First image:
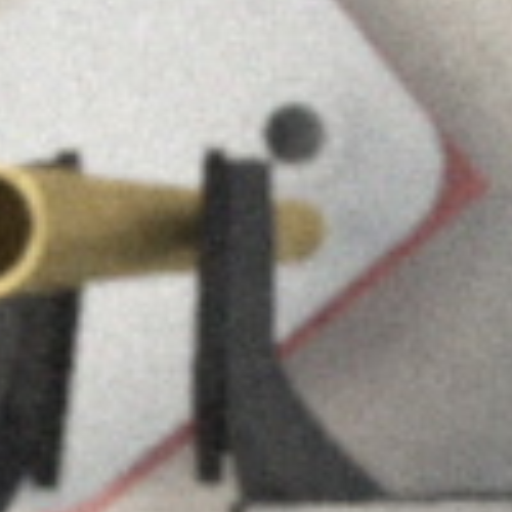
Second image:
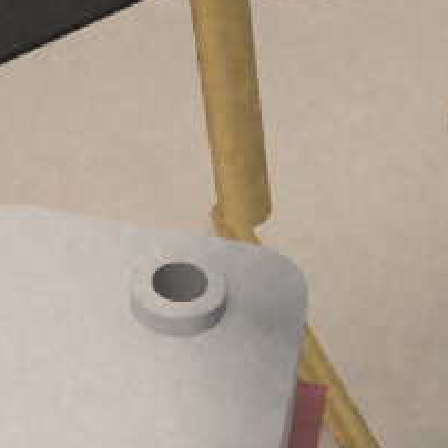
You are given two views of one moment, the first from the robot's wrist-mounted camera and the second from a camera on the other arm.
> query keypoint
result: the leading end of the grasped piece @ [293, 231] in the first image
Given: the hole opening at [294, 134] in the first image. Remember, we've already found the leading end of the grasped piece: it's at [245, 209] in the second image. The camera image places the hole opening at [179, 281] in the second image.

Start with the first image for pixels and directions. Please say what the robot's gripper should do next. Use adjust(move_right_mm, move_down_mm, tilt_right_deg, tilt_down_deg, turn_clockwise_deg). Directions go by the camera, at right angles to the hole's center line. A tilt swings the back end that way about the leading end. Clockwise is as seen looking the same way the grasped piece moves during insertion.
adjust(0.1, -11.5, 12, 1, 0)
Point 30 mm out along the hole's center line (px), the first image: [296, 119]
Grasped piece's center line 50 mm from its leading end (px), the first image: [167, 229]
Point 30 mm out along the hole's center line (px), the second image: [192, 118]
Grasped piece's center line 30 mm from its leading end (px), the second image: [224, 44]
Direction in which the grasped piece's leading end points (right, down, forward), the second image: [0.04, 0.67, 0.74]
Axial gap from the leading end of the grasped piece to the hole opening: 22.3 mm
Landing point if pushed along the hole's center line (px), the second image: [232, 328]
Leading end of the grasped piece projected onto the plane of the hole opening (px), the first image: [292, 229]
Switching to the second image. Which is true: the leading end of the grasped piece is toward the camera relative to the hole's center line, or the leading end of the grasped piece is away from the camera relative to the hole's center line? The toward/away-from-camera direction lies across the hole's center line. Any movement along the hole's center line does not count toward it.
Toward
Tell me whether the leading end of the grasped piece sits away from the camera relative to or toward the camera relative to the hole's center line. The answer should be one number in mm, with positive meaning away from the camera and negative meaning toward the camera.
-8.3
